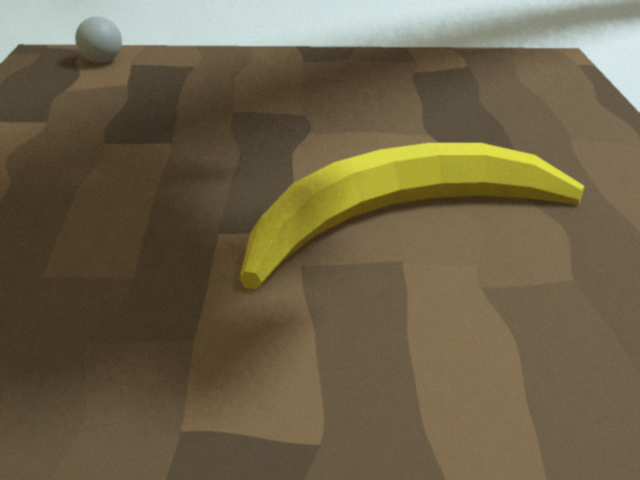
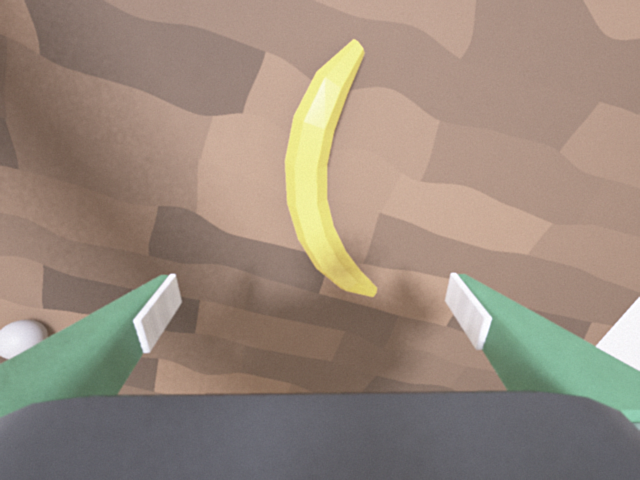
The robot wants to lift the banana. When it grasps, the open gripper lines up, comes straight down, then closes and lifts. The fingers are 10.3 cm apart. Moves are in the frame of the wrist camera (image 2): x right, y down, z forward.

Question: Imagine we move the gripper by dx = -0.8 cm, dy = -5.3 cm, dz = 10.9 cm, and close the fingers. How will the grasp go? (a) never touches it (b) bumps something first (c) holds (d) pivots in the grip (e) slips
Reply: c
